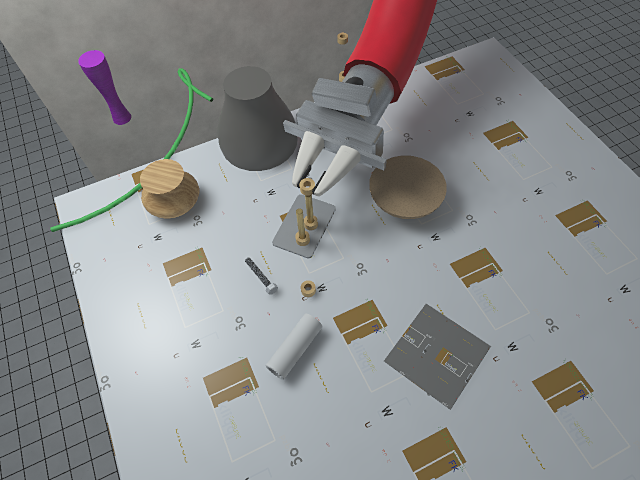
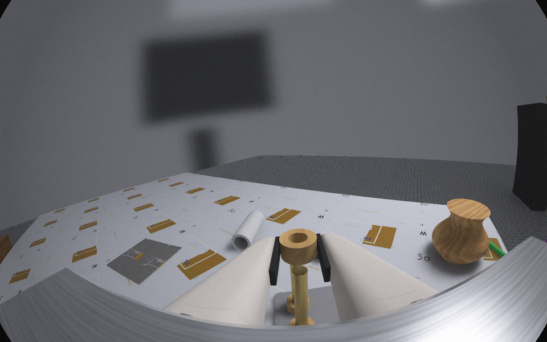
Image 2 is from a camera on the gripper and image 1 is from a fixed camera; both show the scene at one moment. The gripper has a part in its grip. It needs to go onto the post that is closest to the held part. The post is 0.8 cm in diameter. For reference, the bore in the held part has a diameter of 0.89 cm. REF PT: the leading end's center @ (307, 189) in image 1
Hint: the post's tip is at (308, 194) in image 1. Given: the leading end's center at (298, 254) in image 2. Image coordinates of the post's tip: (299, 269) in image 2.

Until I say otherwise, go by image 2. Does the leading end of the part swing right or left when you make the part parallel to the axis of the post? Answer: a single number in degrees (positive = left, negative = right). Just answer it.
0
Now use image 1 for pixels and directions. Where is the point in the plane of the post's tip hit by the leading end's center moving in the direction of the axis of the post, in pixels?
(308, 194)
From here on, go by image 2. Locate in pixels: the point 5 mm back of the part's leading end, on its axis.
(298, 246)
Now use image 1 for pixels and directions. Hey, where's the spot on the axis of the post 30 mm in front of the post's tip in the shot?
(306, 178)
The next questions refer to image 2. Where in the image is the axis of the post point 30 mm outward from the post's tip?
(296, 217)
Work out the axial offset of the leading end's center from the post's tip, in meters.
0.0099 m
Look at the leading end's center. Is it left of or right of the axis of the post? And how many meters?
0.0000 m
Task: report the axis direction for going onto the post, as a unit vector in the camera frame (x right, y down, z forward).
[0.10, 0.97, 0.20]
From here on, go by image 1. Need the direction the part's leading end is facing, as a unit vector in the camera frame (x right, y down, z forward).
[0.03, 0.51, 0.86]
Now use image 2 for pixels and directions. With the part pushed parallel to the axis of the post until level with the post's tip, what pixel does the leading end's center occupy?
(299, 269)
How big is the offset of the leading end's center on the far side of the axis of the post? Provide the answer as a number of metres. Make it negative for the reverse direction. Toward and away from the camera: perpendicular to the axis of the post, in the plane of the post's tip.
0.0000
